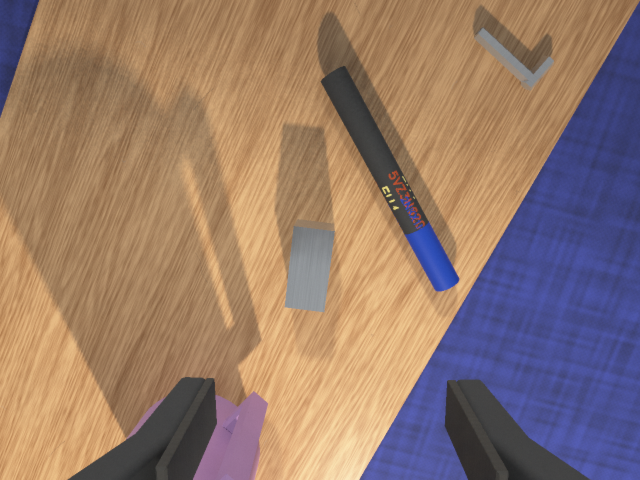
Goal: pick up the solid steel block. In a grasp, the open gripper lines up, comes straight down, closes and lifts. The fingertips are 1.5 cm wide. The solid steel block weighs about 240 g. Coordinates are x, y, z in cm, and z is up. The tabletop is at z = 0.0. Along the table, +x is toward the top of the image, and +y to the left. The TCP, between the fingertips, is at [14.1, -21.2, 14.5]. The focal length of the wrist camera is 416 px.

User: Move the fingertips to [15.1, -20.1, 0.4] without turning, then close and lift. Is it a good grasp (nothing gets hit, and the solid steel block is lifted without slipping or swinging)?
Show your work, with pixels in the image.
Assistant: Open fingertips: [260, 257] and [367, 257]
Their height above the table: 0.4 cm
Way in: clear.
The fingers overlap it by 2.5 cm from their tips.
Width at the pads: 2.4 cm
Once gripped, the pads press on it head-on.
Weight: about 240 g
Center of mass: [310, 263], 0.1 cm horizontally from the middle of where it's gripped
The pads can hold that.
Answer: Yes.

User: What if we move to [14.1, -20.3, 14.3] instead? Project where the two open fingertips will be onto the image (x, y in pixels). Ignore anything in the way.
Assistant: [187, 397] and [413, 399]

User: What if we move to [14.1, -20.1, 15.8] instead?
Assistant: [160, 428] and [416, 431]
